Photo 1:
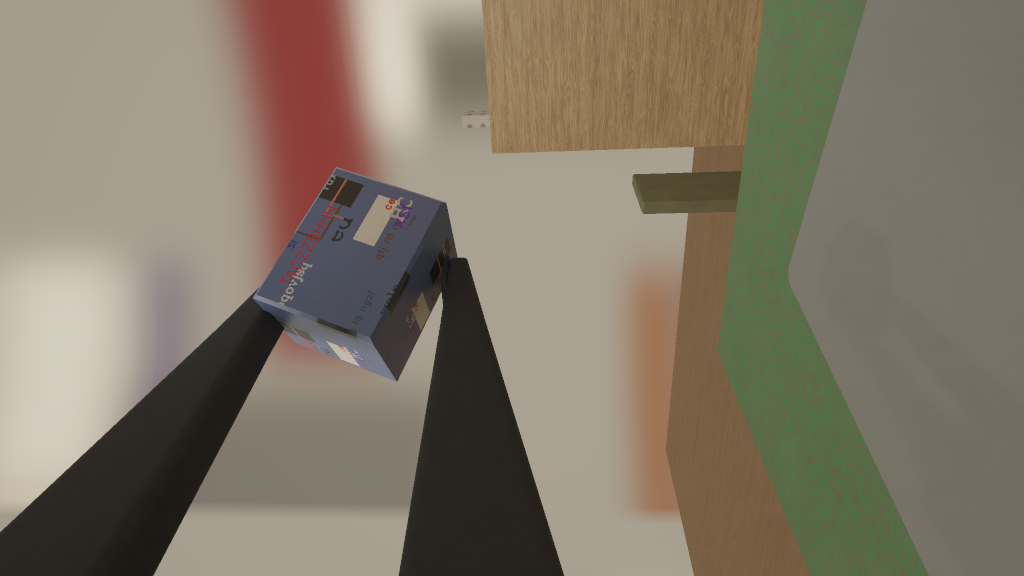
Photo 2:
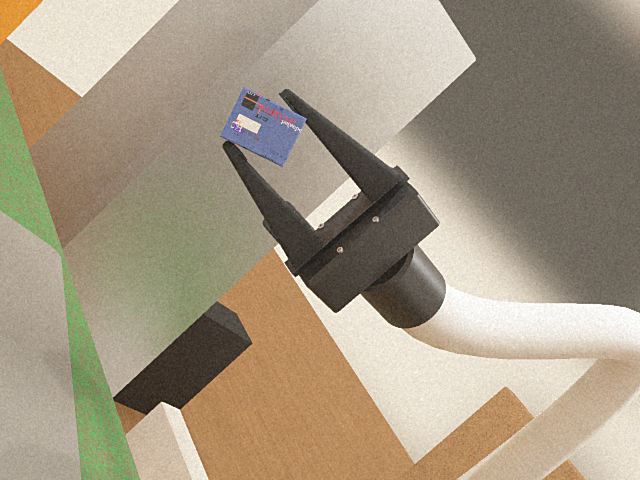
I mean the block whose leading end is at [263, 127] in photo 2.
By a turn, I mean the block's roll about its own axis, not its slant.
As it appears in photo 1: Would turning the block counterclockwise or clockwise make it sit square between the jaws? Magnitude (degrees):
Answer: counterclockwise, 23°

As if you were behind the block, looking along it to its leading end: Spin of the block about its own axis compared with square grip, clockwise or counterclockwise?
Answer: clockwise

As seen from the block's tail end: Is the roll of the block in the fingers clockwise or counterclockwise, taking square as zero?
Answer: clockwise
